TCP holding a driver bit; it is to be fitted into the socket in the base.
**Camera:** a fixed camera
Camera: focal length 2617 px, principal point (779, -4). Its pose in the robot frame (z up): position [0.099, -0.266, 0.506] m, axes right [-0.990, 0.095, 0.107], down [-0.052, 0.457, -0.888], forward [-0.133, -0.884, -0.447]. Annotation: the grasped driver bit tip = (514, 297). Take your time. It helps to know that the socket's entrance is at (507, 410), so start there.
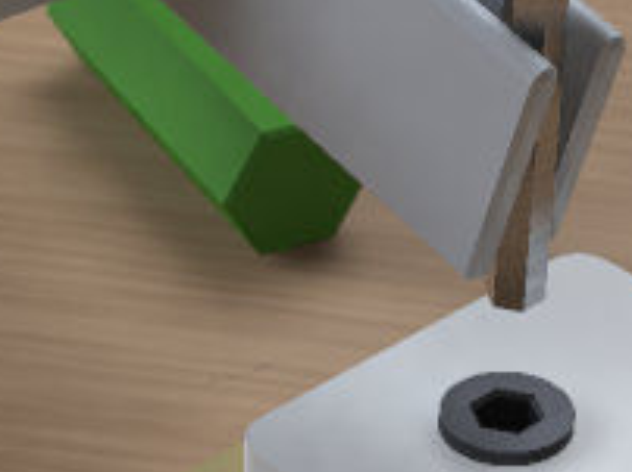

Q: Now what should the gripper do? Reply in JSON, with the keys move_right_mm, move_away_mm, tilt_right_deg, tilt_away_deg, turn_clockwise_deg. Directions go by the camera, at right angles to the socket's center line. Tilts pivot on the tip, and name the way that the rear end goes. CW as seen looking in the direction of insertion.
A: {"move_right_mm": 0.1, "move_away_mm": 0.1, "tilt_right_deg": 0, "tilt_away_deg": 0, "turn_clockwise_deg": 0}

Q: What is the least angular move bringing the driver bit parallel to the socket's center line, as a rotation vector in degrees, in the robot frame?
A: [0, 0, 0]

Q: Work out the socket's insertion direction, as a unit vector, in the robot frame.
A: [0.00, 0.00, -1.00]

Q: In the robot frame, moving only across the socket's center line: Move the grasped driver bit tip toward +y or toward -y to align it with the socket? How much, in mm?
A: -y, 0.1 mm

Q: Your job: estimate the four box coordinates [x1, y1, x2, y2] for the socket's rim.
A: [475, 392, 538, 429]

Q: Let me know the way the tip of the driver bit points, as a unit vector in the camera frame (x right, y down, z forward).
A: [-0.11, 0.89, 0.45]

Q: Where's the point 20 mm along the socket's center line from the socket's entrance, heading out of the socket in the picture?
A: (522, 210)

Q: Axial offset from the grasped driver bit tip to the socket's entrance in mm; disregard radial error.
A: 11.6 mm

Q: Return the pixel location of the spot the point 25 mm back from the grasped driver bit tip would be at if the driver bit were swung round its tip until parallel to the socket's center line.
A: (534, 32)

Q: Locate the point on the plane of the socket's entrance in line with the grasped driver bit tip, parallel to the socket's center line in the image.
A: (506, 411)
